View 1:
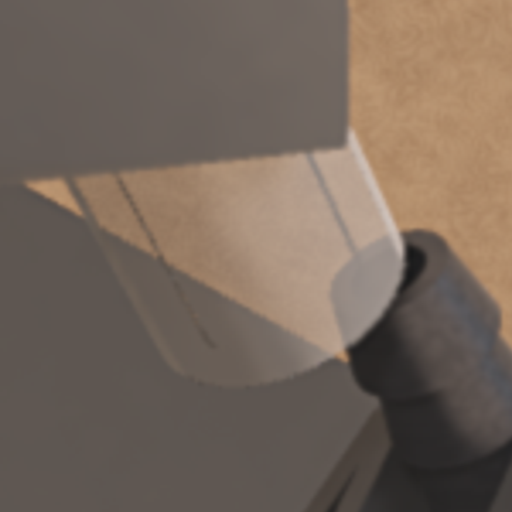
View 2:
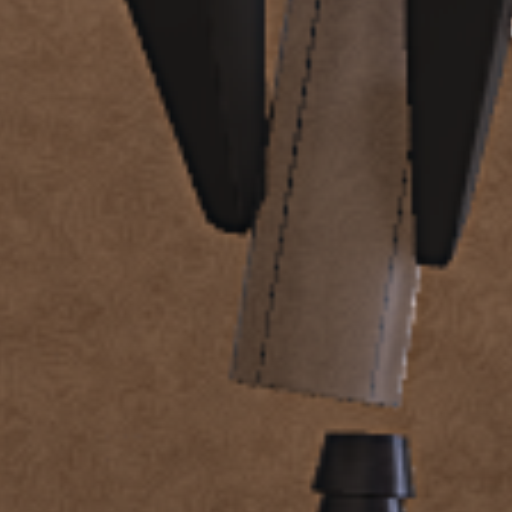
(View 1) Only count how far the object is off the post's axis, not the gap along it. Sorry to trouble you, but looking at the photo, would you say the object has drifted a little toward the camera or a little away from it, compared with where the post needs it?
toward
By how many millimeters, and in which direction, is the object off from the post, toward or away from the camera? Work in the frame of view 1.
1.2 mm toward the camera
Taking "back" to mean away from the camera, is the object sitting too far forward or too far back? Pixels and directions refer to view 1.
too far forward
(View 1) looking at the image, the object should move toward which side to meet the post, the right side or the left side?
the right side
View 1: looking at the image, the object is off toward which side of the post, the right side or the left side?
the left side
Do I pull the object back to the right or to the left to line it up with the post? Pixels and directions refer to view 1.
right
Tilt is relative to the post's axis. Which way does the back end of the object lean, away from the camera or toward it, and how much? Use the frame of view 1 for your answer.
Toward the camera, 5 degrees.
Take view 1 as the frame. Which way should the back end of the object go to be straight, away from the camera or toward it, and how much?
Away from the camera, 5 degrees.
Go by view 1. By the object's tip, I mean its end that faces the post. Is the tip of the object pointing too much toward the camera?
No
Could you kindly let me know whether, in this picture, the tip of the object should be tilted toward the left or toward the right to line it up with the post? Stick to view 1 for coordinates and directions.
The tip should be tilted toward the right.
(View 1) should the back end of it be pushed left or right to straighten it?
left
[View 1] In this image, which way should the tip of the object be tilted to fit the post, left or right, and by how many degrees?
Right, 3 degrees
